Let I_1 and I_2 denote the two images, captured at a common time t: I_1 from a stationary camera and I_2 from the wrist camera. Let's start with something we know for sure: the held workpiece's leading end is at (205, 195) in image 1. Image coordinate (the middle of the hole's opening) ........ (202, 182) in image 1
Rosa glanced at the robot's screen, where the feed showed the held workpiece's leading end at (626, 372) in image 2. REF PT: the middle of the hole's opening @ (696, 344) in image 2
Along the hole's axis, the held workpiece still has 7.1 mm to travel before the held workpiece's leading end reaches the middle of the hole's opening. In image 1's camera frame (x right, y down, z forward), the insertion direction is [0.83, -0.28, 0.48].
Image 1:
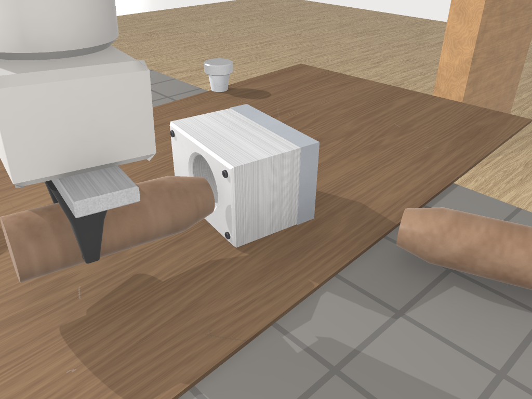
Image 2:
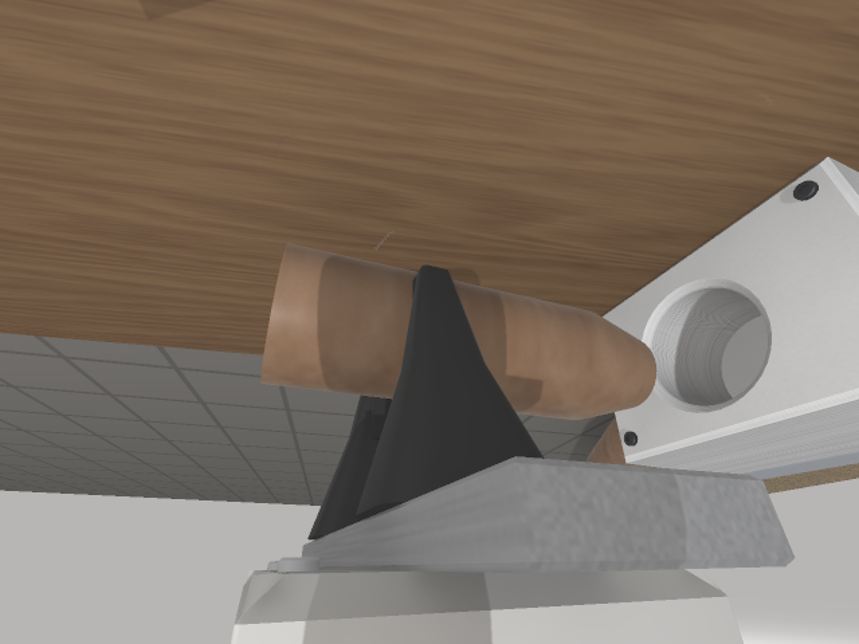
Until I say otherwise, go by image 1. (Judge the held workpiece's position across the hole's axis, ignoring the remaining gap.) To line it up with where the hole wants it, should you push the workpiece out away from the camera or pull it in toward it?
Push out
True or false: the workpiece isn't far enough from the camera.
True
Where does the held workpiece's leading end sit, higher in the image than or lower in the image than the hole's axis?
Lower
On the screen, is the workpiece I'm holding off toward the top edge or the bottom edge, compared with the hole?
bottom
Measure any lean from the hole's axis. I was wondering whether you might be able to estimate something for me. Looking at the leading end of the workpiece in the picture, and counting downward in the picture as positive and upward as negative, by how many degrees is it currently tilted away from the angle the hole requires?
+2°
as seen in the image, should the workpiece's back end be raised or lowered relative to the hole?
it should be lowered.
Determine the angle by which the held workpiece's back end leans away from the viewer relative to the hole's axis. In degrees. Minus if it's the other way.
-1
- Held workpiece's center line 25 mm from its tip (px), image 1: (161, 207)
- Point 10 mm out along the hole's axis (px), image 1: (186, 187)
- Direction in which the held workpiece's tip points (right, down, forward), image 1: [0.83, -0.25, 0.50]
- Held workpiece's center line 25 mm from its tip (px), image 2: (551, 360)
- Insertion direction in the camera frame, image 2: [0.93, 0.21, 0.30]
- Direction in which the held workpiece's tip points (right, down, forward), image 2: [0.93, 0.17, 0.31]
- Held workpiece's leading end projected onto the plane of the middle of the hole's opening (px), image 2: (645, 377)
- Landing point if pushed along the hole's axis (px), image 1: (217, 191)
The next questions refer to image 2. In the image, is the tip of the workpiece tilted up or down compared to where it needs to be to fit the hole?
up
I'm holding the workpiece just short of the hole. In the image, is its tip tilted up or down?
Up
